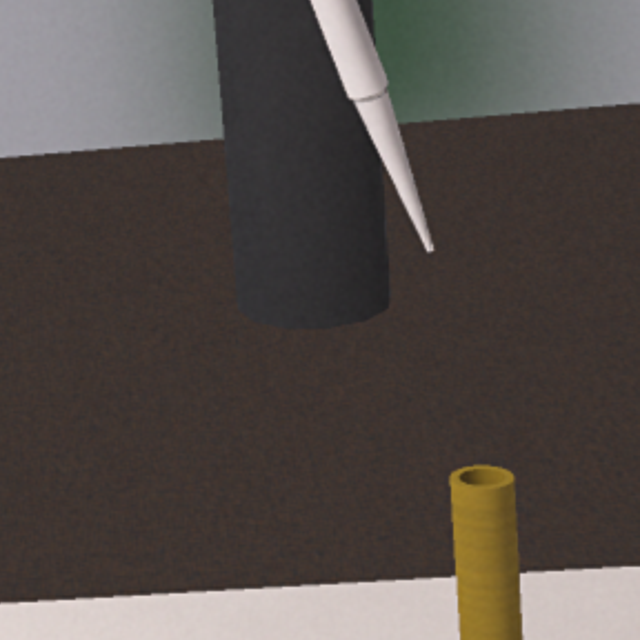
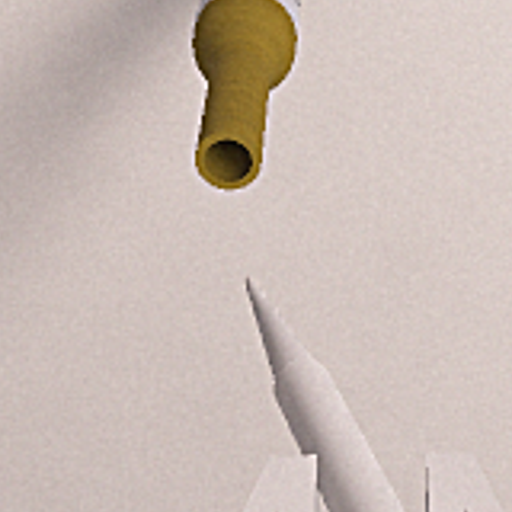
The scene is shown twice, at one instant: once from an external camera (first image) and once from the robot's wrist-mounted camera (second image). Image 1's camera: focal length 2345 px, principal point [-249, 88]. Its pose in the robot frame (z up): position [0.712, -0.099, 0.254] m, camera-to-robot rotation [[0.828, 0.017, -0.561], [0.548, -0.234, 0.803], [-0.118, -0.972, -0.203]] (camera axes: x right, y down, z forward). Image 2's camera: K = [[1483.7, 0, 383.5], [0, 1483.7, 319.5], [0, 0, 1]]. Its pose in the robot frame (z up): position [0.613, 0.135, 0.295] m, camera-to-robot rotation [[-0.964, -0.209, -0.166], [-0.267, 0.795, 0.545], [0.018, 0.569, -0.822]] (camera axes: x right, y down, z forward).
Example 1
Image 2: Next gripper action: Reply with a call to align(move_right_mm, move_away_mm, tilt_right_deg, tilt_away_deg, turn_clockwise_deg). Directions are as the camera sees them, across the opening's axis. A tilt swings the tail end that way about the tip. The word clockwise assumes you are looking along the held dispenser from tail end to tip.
align(-4.4, 5.5, -14, 11, 0)
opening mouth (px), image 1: [482, 477]
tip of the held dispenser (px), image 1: [430, 250]
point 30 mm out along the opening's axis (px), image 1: [471, 290]
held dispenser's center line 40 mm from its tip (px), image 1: [337, 11]
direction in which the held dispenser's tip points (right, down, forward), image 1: [0.41, 0.88, 0.24]
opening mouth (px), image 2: [228, 161]
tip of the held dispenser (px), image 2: [248, 279]
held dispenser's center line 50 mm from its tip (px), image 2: [362, 503]
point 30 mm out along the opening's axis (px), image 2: [211, 276]
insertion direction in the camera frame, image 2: [-0.02, -0.57, 0.82]
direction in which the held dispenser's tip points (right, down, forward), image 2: [-0.28, -0.43, 0.86]
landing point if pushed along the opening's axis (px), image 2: [263, 131]
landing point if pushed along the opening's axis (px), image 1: [445, 488]
